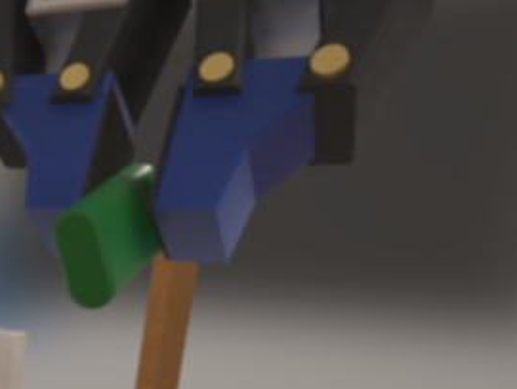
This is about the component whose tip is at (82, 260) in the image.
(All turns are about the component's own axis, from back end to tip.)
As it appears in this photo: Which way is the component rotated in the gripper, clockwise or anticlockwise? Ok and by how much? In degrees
anticlockwise, 18°
